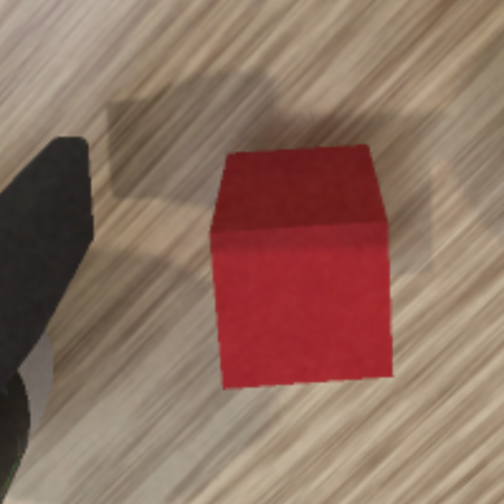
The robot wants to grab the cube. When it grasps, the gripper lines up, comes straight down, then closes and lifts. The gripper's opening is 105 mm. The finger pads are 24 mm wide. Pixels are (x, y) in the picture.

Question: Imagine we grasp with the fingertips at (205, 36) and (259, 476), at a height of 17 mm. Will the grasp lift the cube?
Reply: Yes.
